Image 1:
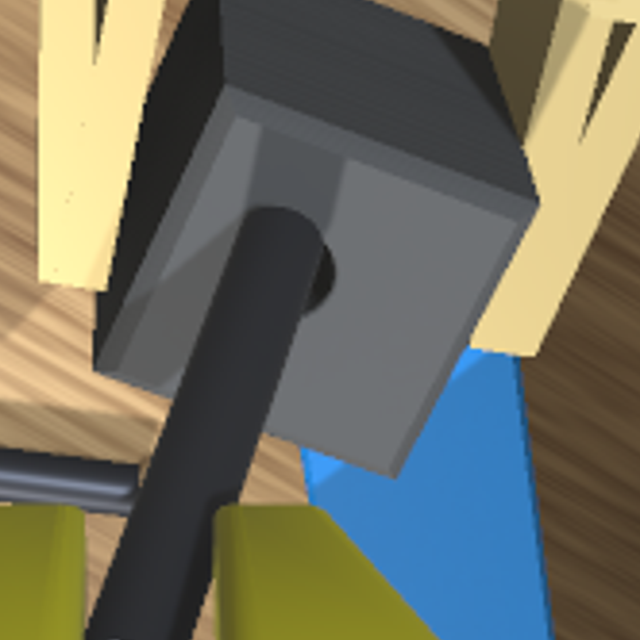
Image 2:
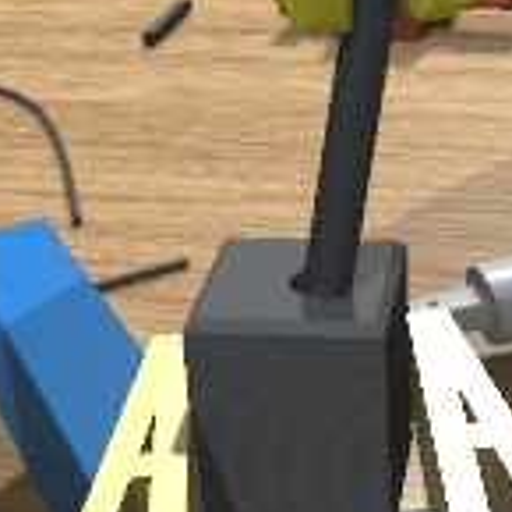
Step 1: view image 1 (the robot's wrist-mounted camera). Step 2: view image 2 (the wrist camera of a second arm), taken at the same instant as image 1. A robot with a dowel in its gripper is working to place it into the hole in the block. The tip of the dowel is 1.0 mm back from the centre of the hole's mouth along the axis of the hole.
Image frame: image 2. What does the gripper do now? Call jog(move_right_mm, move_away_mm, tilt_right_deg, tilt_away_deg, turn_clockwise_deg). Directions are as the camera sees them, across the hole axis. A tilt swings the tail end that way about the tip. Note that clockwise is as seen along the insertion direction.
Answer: jog(-0.8, 2.6, -12, -15, 0)

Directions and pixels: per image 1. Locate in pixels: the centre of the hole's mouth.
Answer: [283, 273]

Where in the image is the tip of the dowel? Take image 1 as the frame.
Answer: [280, 241]

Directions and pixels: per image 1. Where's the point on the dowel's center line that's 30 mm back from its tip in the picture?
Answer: [154, 592]

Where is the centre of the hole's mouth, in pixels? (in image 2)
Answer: [319, 281]

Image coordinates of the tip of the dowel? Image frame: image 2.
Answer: [327, 283]

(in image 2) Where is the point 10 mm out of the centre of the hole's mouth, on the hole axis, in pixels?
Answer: [314, 192]

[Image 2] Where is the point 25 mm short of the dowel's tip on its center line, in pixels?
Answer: [365, 38]

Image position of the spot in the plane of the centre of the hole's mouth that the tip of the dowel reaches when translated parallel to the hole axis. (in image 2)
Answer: [328, 291]

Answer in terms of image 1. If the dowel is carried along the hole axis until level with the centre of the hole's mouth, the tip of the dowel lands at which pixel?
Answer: [280, 233]

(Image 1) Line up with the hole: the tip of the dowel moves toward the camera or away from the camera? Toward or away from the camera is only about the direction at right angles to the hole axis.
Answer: Away
